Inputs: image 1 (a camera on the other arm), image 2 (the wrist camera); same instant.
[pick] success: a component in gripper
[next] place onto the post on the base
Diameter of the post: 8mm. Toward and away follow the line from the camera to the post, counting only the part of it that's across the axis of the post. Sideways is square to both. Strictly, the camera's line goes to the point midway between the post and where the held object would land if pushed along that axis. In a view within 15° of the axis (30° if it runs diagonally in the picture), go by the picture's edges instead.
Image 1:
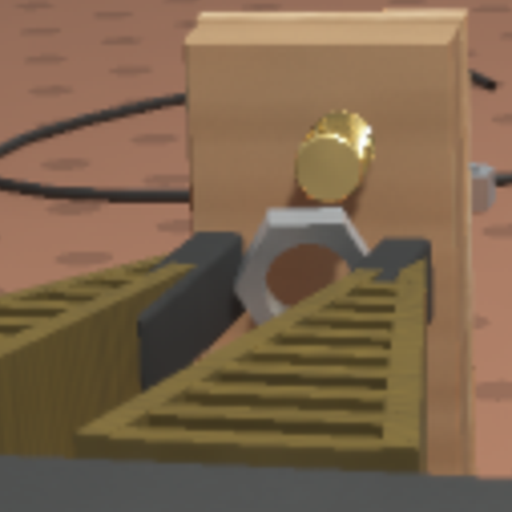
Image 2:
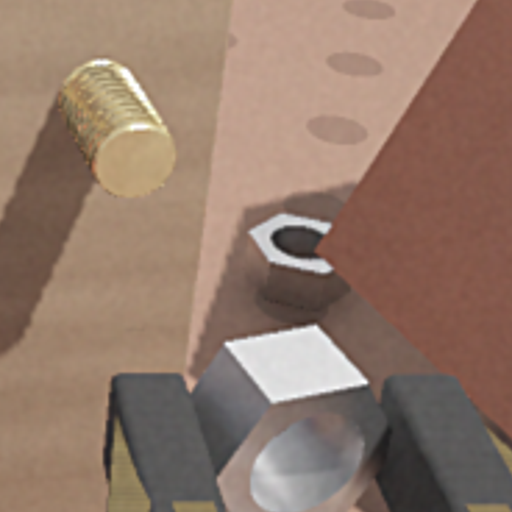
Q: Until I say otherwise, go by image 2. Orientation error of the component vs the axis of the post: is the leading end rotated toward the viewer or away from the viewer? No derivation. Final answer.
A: Toward
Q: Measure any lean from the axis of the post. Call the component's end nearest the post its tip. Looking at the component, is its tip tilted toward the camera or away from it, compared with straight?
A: toward
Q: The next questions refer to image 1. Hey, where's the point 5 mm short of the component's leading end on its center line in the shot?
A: (308, 282)
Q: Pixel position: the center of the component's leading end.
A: (307, 269)
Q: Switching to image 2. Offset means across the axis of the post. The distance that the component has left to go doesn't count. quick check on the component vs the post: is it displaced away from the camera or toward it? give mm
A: away from the camera, 4.2 mm
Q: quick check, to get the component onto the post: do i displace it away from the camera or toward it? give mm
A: toward the camera, 4.2 mm
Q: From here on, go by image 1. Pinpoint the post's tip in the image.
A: (327, 169)
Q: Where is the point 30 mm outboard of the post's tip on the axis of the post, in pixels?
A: (290, 236)
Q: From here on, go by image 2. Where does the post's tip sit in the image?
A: (135, 163)
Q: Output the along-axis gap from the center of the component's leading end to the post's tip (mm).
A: 27.4 mm
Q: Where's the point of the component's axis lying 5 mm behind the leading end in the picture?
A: (293, 447)
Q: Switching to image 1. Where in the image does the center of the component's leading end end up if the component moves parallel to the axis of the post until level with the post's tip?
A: (339, 205)
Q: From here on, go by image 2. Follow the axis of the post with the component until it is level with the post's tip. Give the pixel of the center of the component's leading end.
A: (144, 201)
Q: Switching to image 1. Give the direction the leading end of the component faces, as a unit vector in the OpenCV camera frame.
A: [-0.11, -0.22, 0.97]
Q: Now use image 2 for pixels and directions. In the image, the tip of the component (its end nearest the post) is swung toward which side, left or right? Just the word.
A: left
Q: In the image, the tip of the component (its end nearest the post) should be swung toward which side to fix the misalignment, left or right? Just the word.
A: right
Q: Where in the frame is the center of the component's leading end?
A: (257, 401)
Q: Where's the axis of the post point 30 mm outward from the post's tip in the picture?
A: (262, 381)
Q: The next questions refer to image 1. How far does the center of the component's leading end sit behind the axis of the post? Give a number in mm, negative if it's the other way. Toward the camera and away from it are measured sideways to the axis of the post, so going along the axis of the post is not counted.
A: 3.0
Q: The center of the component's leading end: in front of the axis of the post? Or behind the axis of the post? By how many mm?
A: Behind, 3.0 mm
